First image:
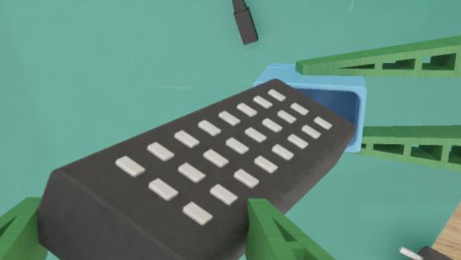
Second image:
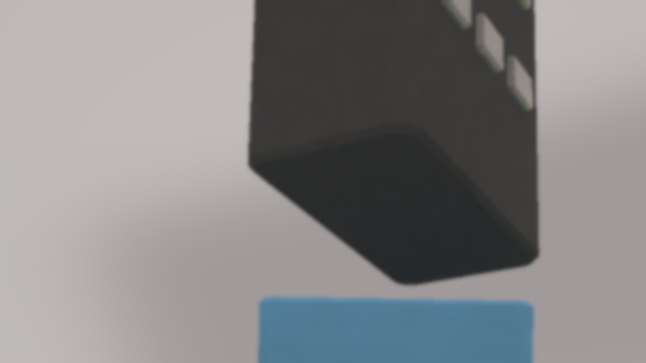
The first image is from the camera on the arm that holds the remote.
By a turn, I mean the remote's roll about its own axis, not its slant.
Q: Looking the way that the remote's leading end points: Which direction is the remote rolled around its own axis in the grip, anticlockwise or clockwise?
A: Clockwise
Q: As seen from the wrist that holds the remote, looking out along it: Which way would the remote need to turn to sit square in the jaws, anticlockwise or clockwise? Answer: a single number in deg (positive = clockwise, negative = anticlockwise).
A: -24.5
